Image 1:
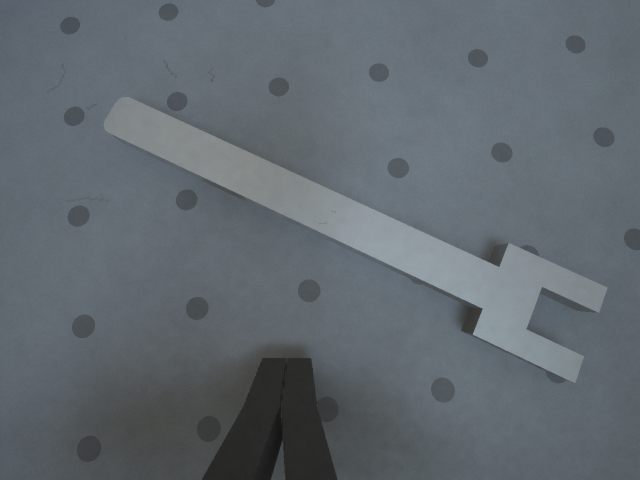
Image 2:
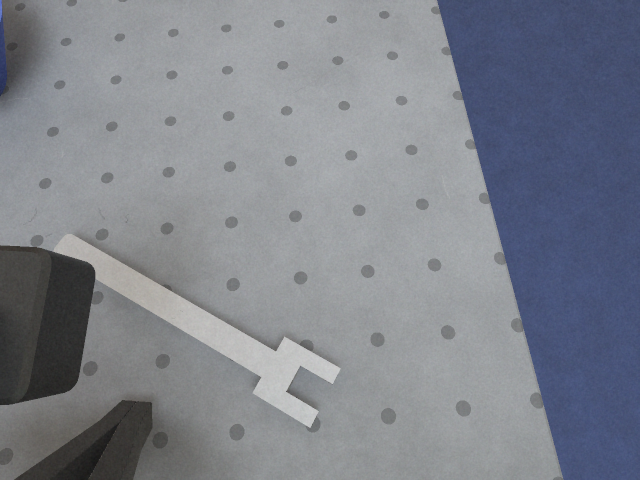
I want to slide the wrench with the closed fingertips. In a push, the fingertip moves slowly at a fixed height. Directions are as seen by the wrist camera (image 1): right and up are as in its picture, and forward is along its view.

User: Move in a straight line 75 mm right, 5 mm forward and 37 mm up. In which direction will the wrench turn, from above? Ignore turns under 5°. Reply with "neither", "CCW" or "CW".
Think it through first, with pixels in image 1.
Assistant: The push goes from (287, 375) to (518, 255).
In image 1, it goes mostly right.
The center of mass is at (358, 229).
The push's line passes below the center of mass.
Pushing right, below the center of mass, turns it counterclockwise.
Answer: CCW

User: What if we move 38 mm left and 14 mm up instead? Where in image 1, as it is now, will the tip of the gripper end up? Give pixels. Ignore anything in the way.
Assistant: (164, 329)
